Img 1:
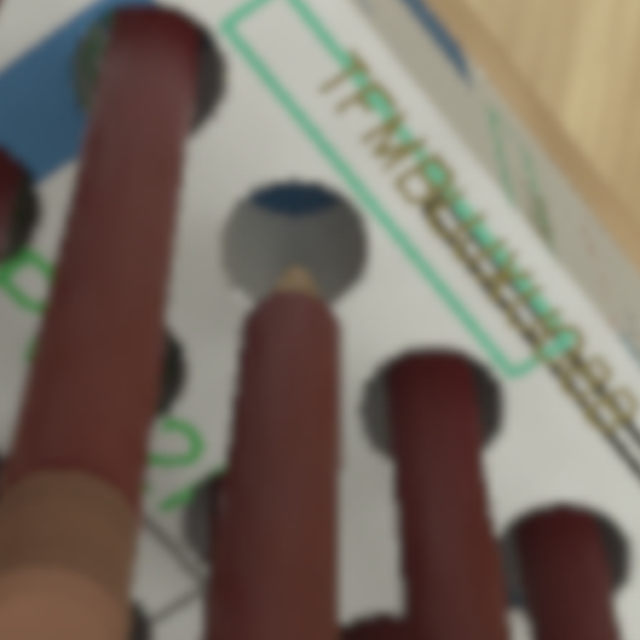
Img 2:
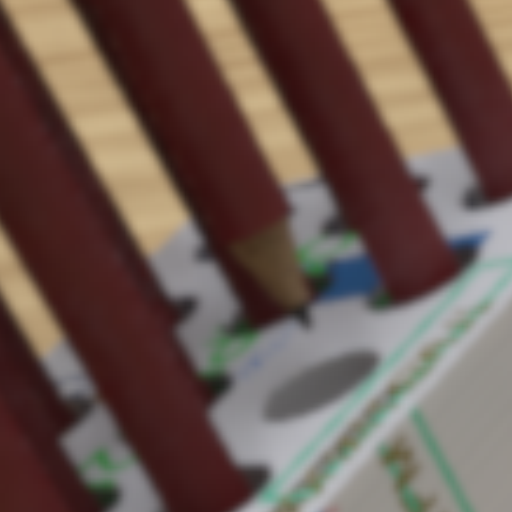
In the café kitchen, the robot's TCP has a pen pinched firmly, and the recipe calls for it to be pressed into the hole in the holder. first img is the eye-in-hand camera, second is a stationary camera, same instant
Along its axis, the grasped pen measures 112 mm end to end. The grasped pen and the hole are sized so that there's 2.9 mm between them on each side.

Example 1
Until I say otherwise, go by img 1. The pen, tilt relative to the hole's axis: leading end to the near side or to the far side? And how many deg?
Far side, 1 deg

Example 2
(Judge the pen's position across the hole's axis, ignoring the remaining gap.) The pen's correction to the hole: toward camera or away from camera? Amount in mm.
Away from camera, 2 mm.

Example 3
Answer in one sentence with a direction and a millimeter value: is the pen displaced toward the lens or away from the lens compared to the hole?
It is displaced 2 mm toward the lens.

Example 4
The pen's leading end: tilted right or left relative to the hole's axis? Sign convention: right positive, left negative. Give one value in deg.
+2

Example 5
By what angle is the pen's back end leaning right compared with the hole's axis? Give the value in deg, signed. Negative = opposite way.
-2
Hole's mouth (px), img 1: (294,249)
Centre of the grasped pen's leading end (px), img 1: (296,264)
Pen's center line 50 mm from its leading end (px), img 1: (274,593)
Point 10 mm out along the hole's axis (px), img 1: (294,300)
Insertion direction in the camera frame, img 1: [0.02, -0.33, 0.94]
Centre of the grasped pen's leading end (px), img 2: (309,328)
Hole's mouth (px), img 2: (320,383)
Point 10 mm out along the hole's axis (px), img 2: (280,311)
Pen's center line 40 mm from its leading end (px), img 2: (147,16)
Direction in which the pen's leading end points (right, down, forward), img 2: [0.39, 0.81, 0.43]
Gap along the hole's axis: 7 mm
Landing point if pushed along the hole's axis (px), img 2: (335,375)
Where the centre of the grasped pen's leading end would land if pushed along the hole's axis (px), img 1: (296,231)

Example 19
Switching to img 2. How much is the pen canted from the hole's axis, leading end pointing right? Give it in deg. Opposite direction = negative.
-1

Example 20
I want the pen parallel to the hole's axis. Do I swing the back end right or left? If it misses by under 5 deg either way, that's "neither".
neither
